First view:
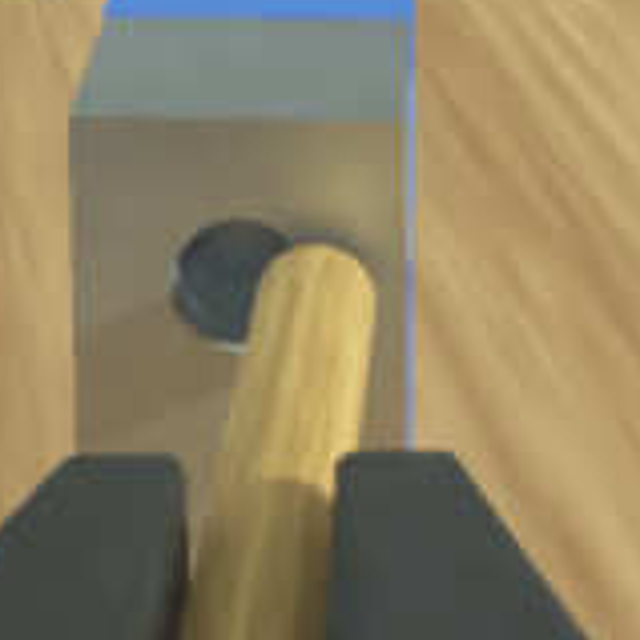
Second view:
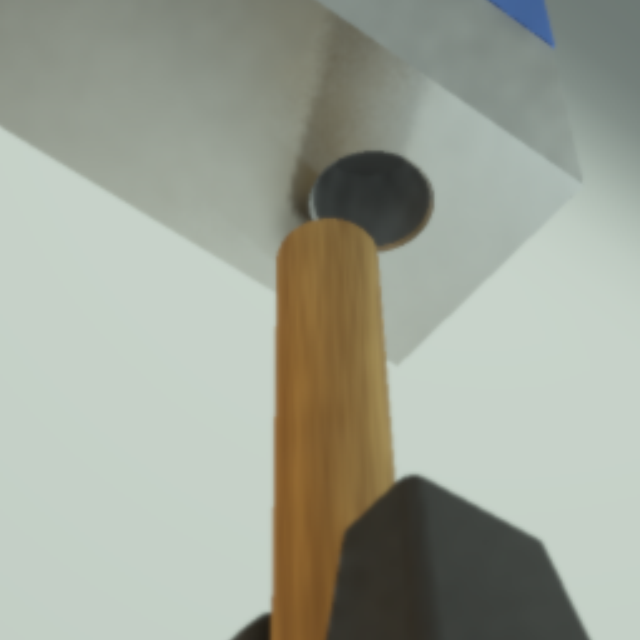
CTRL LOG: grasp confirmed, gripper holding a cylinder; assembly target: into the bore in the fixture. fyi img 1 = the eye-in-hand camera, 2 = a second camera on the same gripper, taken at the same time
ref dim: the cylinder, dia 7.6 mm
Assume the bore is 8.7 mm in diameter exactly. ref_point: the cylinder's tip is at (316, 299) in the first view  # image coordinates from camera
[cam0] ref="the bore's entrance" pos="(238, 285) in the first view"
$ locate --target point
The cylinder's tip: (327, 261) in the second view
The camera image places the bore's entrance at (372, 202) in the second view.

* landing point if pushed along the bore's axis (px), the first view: (317, 288)
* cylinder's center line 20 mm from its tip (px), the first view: (290, 447)
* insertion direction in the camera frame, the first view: [0.04, -0.22, 0.97]
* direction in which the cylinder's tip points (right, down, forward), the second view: [-0.11, -0.45, 0.89]
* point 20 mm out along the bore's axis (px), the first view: (215, 427)
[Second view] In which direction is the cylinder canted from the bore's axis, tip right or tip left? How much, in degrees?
left, 0.9 degrees
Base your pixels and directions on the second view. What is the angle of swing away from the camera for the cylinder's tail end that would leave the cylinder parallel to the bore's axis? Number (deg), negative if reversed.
1.9
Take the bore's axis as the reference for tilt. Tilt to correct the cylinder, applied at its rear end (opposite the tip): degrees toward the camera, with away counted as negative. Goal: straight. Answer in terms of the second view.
-1.9°
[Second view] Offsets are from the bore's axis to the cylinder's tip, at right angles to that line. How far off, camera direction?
3.9 mm too far from the camera.
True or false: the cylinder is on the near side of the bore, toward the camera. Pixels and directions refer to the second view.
False
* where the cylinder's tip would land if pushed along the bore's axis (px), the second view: (327, 246)
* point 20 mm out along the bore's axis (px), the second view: (380, 385)
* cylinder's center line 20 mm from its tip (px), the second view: (333, 445)
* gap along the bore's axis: 1.8 mm
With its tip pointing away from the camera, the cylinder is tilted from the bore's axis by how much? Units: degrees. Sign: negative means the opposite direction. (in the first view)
-0.7
